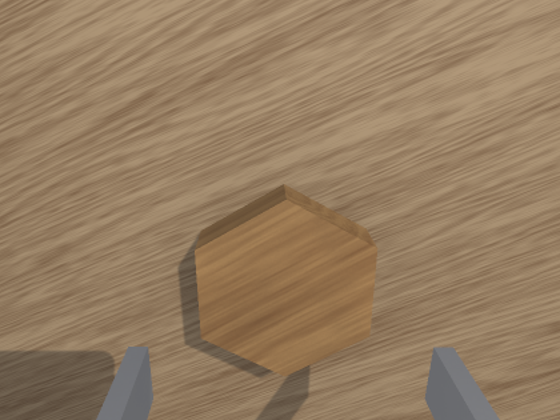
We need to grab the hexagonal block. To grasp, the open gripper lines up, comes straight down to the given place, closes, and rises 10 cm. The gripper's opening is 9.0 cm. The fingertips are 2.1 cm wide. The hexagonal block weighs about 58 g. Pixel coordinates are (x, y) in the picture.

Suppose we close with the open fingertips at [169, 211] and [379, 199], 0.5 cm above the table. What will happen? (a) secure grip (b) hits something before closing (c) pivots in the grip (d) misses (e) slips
e
